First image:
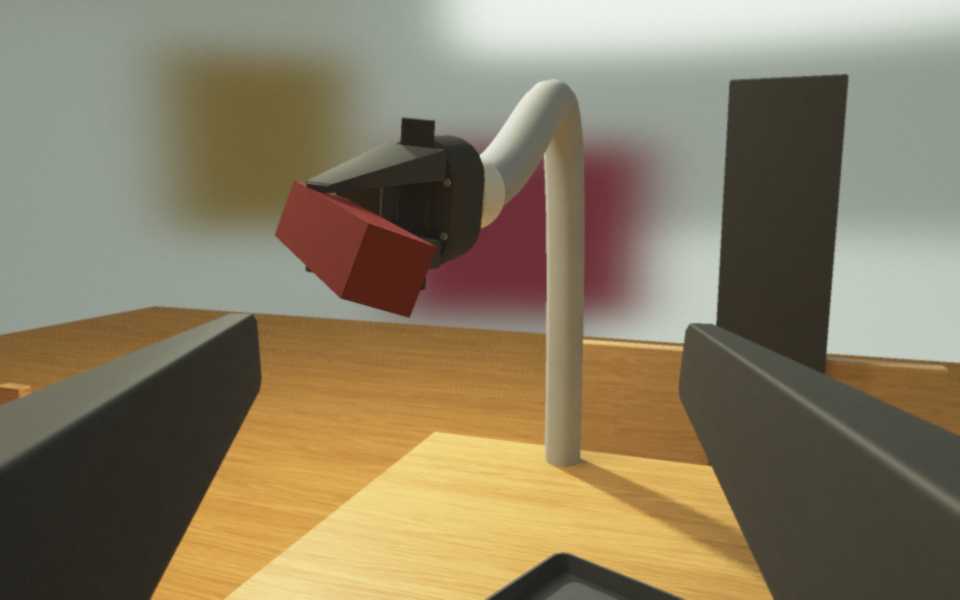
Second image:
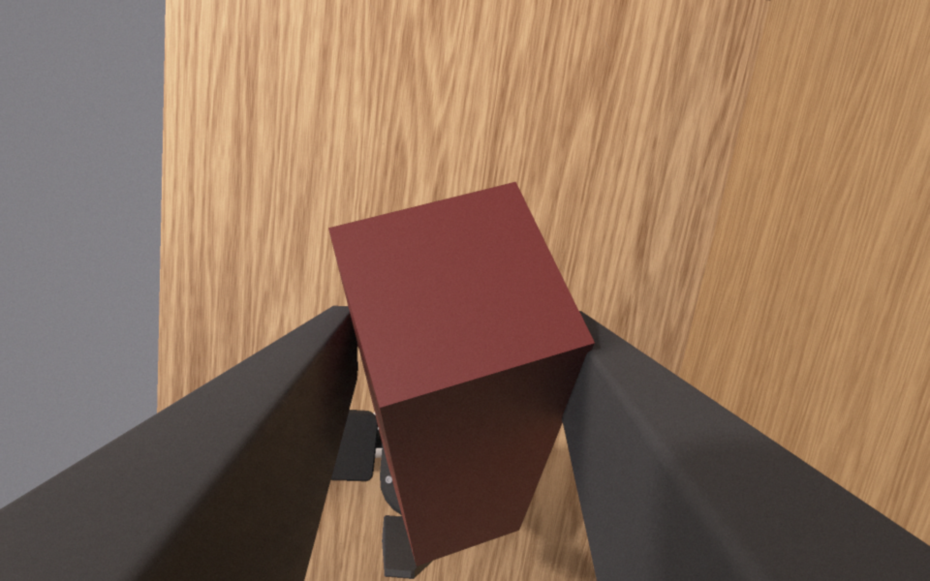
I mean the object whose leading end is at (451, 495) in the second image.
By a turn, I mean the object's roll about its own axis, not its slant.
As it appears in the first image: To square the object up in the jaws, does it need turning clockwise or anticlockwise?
anticlockwise
